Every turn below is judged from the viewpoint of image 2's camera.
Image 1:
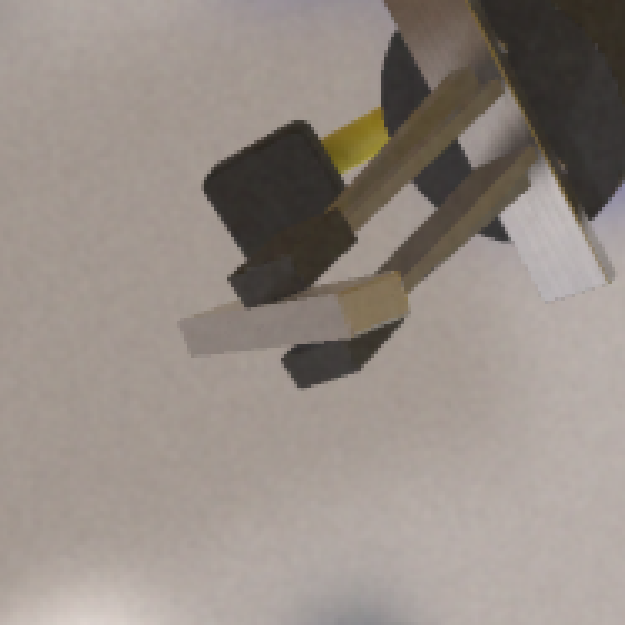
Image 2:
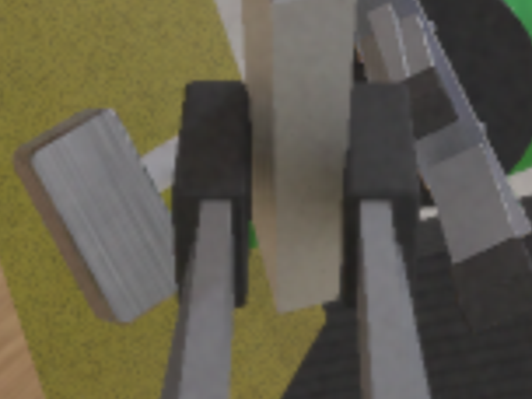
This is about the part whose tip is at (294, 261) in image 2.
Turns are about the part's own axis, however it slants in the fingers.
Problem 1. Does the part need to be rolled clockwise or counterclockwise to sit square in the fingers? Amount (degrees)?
15° clockwise
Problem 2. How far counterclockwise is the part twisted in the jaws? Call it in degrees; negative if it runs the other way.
15
